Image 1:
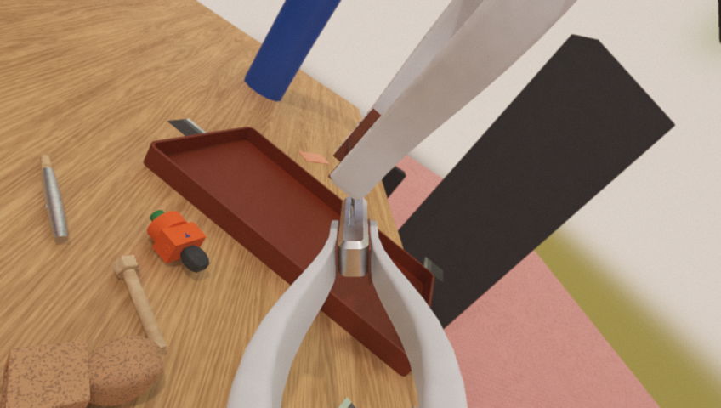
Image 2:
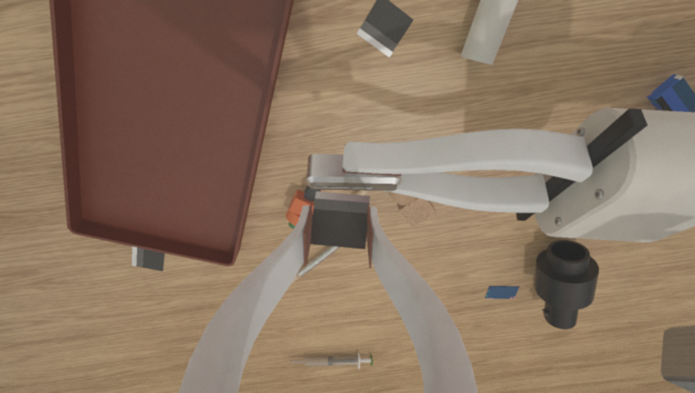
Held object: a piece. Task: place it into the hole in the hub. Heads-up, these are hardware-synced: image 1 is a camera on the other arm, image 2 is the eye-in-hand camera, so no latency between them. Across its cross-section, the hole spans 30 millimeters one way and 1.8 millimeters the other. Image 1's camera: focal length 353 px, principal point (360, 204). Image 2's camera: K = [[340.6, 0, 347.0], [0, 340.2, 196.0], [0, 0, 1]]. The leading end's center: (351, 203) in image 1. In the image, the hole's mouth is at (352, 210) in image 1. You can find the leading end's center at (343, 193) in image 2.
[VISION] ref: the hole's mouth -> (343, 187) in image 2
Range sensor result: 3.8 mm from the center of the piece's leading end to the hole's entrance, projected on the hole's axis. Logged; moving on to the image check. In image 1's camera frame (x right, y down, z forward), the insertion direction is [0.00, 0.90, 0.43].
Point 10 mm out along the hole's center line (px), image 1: (352, 191)
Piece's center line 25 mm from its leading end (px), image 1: (349, 151)
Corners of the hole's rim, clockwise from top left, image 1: (351, 197), (354, 197), (353, 225), (349, 225)
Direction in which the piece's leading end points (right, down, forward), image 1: [0.03, 0.94, 0.34]
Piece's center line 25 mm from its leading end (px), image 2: (337, 239)
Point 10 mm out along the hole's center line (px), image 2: (342, 204)
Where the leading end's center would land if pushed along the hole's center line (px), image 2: (343, 187)
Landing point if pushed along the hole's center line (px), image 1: (351, 210)

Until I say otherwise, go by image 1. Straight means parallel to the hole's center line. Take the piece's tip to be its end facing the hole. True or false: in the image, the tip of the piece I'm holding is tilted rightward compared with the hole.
True

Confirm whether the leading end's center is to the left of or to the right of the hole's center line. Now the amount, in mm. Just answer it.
Left, 0.2 mm

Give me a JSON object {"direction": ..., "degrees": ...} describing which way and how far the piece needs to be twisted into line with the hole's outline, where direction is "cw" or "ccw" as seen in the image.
{"direction": "cw", "degrees": 3}

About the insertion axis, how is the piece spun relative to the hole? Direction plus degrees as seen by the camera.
CCW 3°

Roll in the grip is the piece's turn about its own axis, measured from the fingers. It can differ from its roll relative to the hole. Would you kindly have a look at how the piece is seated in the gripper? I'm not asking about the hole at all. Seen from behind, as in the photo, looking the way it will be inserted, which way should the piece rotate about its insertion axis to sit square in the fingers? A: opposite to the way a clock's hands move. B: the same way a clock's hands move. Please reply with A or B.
B

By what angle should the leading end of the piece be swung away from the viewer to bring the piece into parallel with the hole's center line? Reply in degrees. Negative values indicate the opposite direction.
5

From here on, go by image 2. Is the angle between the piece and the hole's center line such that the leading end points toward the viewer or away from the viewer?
Toward

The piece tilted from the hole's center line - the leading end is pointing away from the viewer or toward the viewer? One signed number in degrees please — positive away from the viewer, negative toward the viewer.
-2

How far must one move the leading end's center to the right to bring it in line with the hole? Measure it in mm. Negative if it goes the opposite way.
-0.1
